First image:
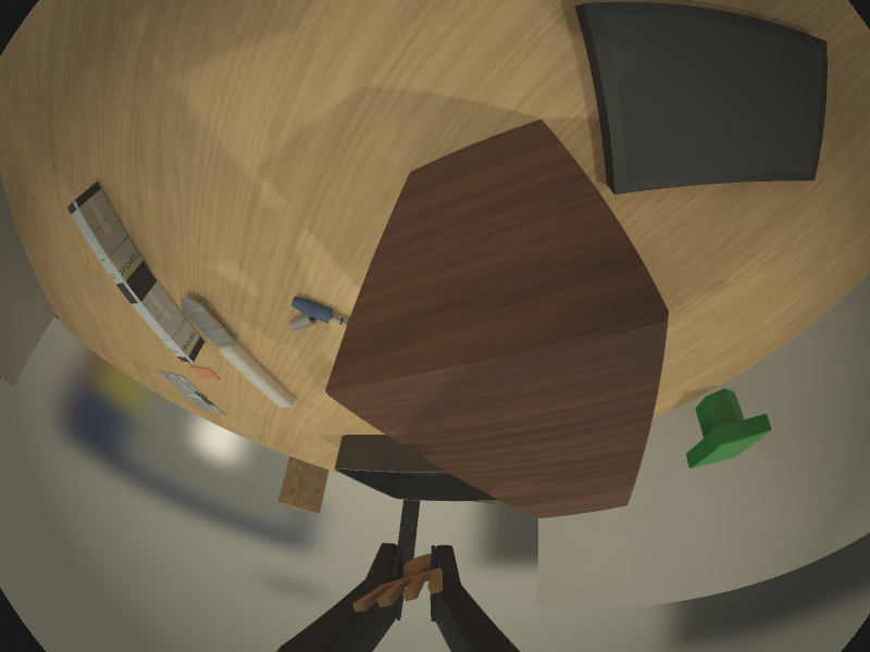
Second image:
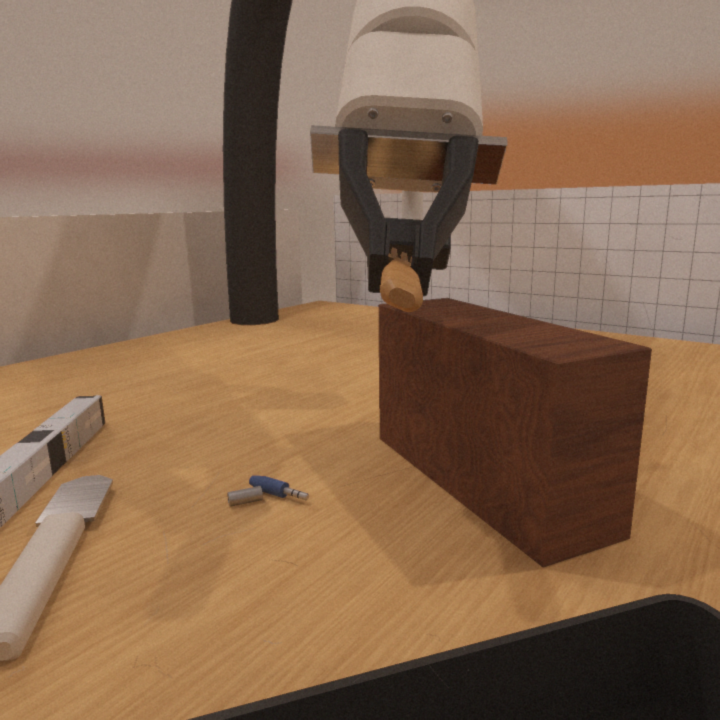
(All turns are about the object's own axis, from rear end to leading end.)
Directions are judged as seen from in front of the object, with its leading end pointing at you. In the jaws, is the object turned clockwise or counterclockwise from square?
Clockwise
